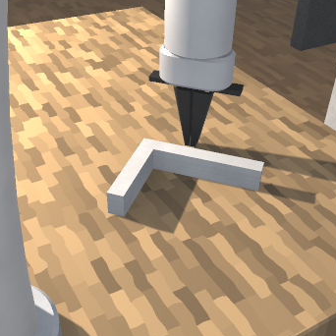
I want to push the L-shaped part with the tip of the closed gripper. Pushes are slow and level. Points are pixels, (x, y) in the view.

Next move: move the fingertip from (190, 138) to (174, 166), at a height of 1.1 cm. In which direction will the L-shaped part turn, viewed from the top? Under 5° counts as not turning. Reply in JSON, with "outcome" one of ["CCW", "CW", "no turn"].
{"outcome": "no turn"}
